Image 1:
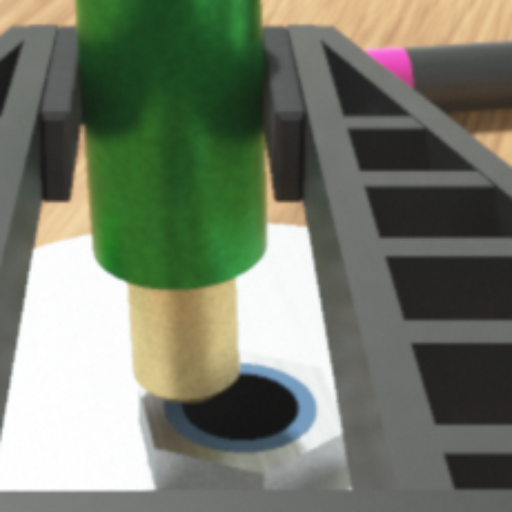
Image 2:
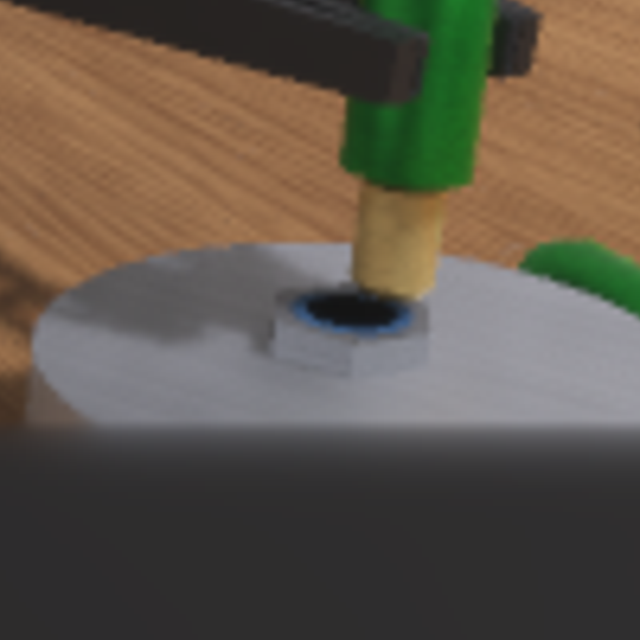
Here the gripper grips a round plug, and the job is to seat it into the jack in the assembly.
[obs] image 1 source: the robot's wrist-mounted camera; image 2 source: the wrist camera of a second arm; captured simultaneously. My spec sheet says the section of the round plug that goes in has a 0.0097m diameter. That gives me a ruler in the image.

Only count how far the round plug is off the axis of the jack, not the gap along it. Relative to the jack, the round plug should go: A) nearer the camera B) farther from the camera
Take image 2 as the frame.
A

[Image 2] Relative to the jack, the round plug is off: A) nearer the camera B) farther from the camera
B

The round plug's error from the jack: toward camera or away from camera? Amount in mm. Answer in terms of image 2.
Away from camera, 3.0 mm.

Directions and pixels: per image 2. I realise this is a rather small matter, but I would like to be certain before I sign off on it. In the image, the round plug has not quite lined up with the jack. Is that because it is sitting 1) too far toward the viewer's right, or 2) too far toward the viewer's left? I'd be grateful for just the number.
1

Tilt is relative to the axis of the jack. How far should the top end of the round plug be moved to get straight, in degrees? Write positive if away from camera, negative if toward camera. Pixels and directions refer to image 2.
-2.6°
